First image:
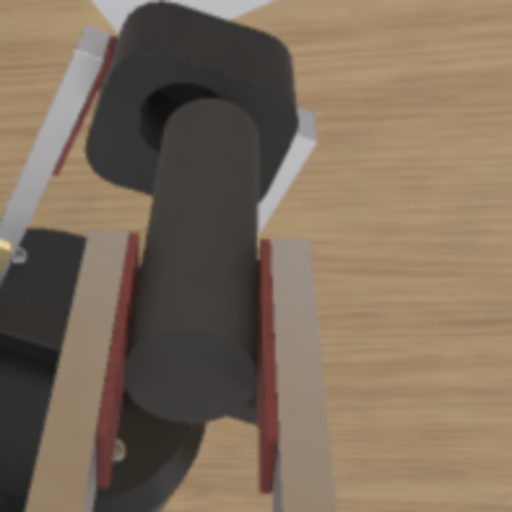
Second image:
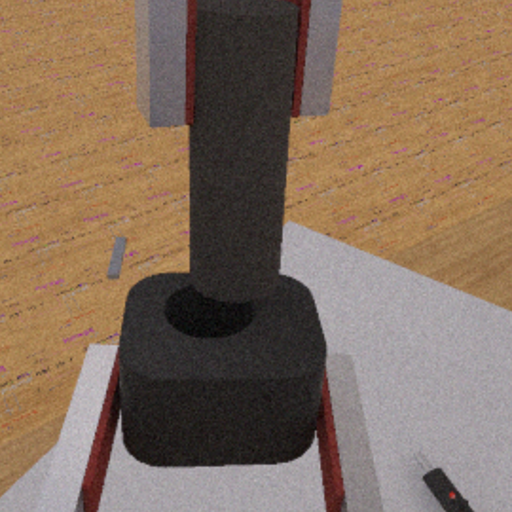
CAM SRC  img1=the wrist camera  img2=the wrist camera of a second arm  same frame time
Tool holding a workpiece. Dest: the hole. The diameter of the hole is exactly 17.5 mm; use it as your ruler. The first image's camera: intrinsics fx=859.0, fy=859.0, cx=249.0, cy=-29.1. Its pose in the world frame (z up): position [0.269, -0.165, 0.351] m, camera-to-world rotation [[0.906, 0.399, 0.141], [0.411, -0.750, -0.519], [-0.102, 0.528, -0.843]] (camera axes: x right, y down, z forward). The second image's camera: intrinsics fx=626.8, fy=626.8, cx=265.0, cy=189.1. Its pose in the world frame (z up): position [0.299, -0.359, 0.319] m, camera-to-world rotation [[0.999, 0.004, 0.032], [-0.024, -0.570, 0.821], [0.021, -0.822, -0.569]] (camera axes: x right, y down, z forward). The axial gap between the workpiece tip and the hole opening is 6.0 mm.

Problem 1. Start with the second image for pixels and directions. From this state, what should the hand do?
Shift the workpiece 4 mm left and 3 mm to the near side. Then slide it straight in.
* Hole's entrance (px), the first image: (184, 122)
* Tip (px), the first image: (211, 138)
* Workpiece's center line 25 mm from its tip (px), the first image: (202, 236)
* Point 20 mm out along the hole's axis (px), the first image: (177, 192)
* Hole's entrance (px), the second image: (209, 308)
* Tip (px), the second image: (234, 275)
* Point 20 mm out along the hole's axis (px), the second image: (213, 216)
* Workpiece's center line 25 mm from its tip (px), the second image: (238, 155)
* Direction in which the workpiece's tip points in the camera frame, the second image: [-0.05, 0.89, 0.44]
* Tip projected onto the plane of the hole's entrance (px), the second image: (233, 301)
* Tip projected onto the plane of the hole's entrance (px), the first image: (212, 119)
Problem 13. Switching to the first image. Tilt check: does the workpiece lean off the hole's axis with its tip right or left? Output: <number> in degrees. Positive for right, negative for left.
1
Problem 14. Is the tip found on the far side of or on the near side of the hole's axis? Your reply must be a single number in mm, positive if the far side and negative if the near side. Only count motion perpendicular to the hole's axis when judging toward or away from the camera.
-1
